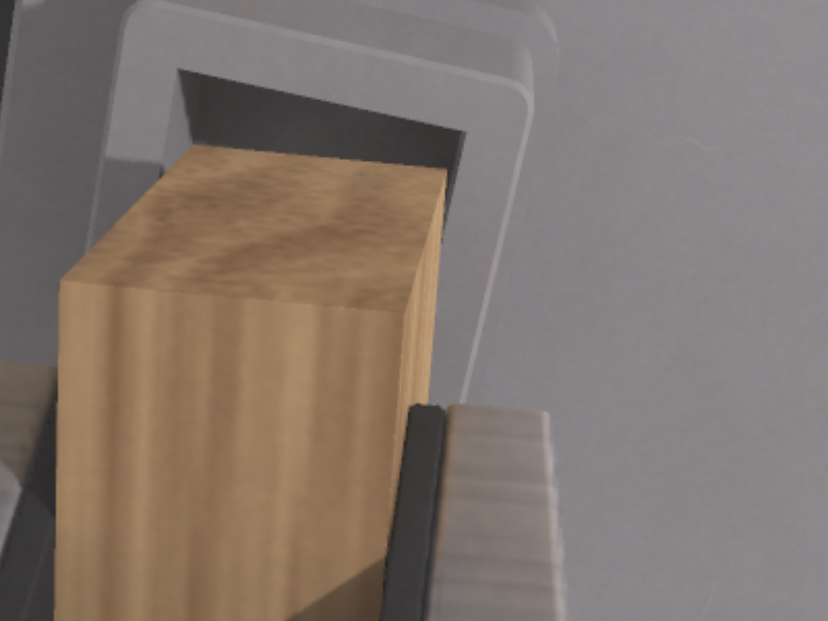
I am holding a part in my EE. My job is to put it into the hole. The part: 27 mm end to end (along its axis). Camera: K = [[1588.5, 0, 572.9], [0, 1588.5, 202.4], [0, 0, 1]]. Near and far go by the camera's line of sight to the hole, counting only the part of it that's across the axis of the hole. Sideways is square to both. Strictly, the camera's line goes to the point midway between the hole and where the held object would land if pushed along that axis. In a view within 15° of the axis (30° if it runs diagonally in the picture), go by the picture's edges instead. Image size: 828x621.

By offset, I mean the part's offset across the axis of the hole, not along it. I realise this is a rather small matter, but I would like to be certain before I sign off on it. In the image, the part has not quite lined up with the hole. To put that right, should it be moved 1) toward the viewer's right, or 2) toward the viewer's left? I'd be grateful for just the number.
2

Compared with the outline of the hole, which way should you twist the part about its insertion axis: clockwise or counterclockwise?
Twist it clockwise.

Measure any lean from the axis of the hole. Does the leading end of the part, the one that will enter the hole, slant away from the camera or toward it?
away

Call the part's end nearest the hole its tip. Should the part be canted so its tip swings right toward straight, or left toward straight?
Left

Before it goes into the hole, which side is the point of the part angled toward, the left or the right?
It's angled toward the right.

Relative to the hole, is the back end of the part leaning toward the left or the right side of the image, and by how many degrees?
Toward the left side, 3 degrees
